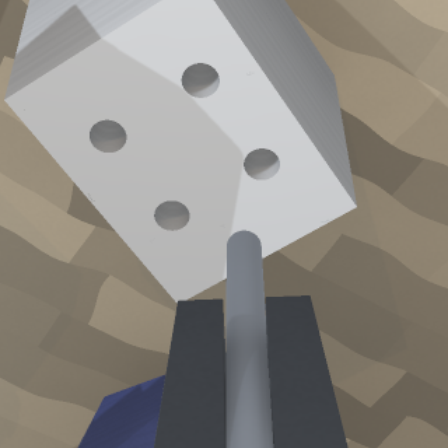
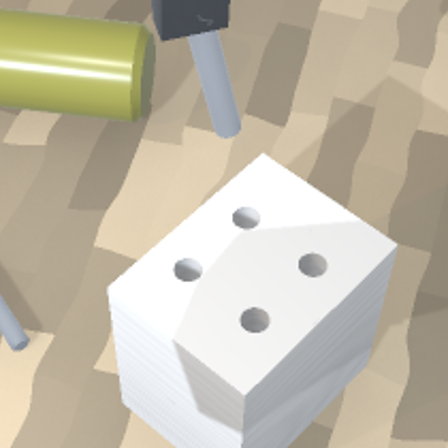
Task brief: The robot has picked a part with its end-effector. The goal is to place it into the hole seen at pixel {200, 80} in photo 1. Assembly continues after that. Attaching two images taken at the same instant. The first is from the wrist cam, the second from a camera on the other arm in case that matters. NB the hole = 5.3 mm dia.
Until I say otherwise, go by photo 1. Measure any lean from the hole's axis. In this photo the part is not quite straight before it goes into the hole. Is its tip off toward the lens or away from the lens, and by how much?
Away from the lens, 12°
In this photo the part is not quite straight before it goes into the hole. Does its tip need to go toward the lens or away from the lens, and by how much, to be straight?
Toward the lens, 12°
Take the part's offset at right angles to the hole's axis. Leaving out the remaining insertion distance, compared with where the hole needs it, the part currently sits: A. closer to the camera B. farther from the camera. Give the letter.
B
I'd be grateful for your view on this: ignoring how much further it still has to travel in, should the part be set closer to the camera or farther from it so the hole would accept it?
closer
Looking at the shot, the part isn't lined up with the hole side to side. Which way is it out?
Right
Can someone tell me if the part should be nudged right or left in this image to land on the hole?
It should be nudged left.
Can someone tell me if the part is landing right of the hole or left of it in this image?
It's landing right of it.
